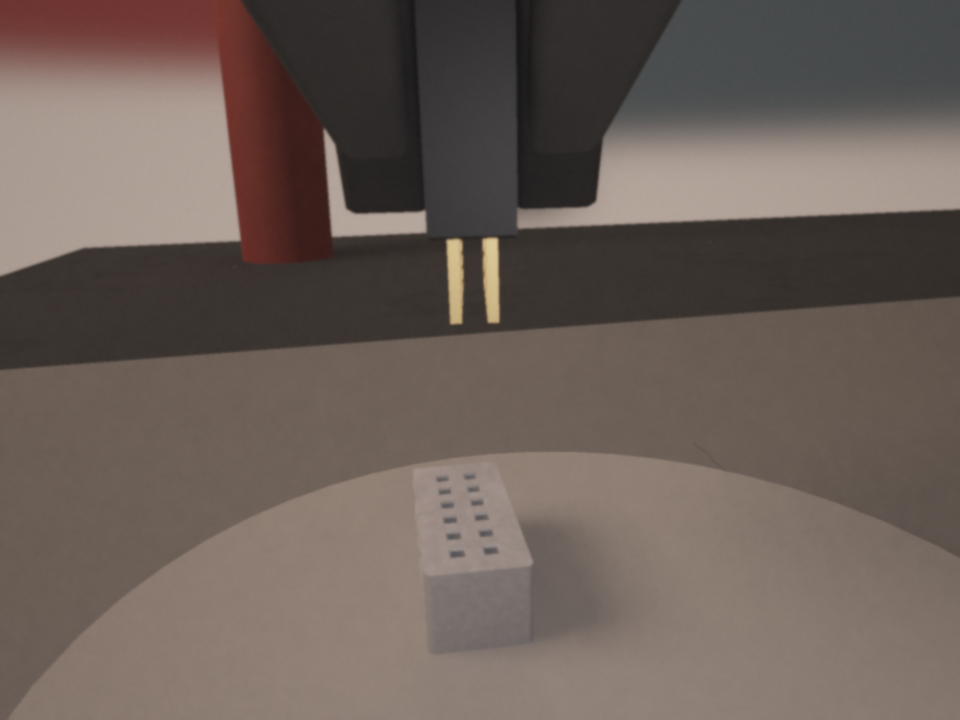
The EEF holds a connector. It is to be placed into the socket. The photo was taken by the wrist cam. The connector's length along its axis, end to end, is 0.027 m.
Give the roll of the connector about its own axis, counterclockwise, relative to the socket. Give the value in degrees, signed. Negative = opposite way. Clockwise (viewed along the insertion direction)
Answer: -7.0
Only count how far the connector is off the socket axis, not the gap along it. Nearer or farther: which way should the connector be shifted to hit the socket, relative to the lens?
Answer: Nearer
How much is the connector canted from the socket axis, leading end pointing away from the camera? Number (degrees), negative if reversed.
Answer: 2.1
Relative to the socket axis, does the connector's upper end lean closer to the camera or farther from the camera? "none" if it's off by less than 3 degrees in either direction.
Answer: none
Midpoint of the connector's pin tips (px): (474, 300)
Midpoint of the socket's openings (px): (465, 510)
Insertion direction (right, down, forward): [0.02, 0.96, 0.29]
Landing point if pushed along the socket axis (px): (479, 503)
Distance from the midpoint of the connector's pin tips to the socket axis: 2.3 mm
